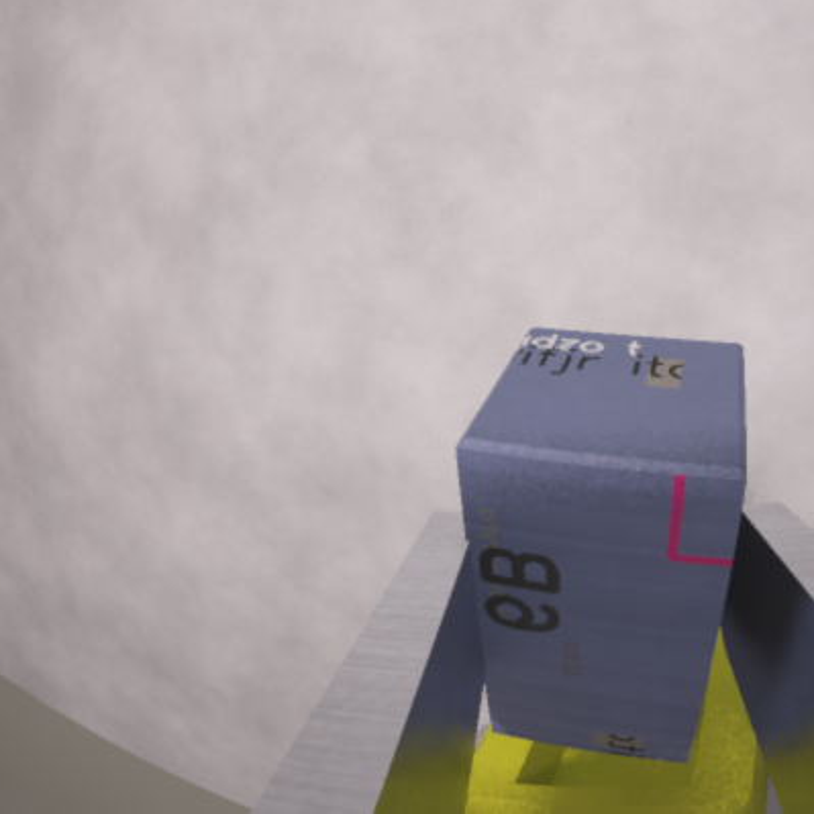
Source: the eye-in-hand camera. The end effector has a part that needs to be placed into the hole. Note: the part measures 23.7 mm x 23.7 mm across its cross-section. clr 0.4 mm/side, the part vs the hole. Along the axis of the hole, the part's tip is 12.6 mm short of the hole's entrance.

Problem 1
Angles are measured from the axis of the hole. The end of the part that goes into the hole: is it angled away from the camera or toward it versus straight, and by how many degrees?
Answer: Away from the camera, 16°
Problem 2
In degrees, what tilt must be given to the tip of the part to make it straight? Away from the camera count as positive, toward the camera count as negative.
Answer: -16°
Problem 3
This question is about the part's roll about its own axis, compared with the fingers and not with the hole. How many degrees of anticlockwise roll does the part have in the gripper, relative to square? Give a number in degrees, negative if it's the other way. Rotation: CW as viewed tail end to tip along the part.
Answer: -13
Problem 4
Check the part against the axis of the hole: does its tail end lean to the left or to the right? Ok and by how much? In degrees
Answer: 12° right
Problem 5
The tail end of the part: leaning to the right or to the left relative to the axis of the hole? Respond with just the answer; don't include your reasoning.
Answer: right
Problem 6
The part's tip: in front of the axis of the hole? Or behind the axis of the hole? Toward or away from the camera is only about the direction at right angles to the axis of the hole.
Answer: in front
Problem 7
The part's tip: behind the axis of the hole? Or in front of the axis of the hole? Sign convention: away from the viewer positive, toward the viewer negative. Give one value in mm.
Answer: -3.8
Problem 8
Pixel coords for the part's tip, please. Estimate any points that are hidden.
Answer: (605, 680)
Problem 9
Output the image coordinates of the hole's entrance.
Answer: (618, 725)
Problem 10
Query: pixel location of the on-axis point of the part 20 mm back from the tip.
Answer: (611, 579)
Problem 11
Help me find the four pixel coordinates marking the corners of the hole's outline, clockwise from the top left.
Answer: (562, 673), (711, 665), (690, 787), (514, 783)
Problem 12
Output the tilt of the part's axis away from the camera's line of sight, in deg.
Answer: 36
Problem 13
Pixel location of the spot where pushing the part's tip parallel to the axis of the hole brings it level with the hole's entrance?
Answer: (627, 740)
